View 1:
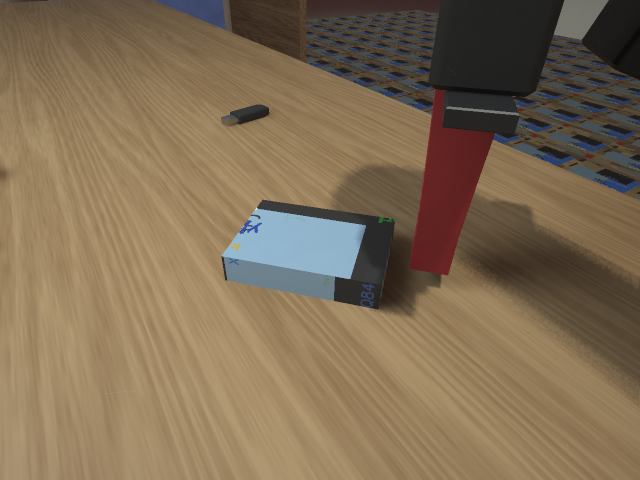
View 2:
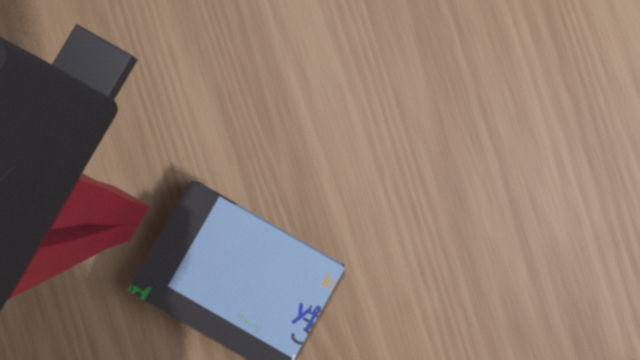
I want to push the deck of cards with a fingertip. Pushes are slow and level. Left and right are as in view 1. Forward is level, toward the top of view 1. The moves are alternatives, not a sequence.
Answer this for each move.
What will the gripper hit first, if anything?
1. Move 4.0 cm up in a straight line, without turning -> Nothing
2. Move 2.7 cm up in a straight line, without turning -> Nothing
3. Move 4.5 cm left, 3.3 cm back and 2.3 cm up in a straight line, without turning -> Nothing
